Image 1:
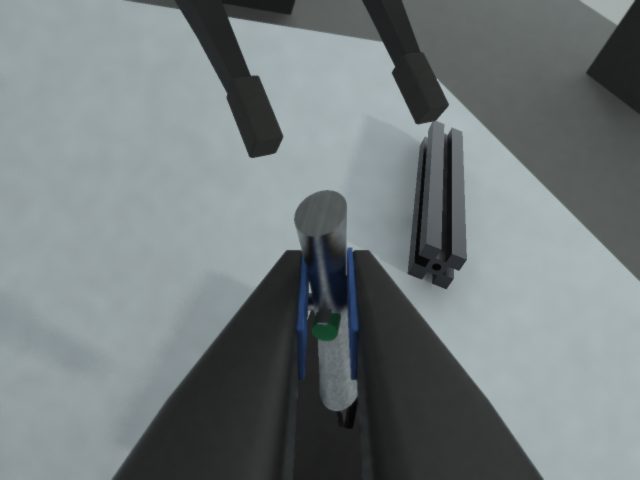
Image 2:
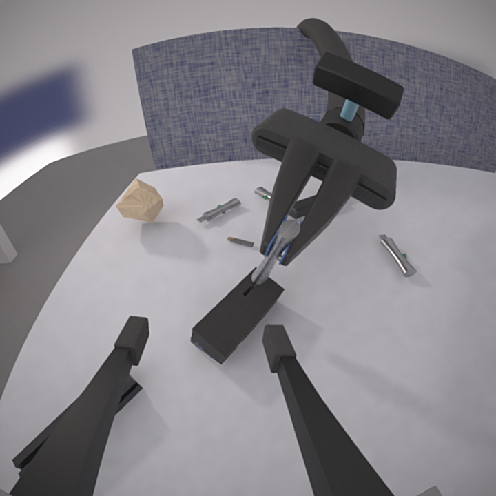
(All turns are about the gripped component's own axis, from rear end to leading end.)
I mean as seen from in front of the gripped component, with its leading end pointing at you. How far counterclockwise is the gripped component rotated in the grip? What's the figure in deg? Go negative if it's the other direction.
9
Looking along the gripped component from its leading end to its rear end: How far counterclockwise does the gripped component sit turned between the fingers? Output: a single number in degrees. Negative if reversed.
9
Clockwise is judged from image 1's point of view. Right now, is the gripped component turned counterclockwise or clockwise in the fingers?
clockwise
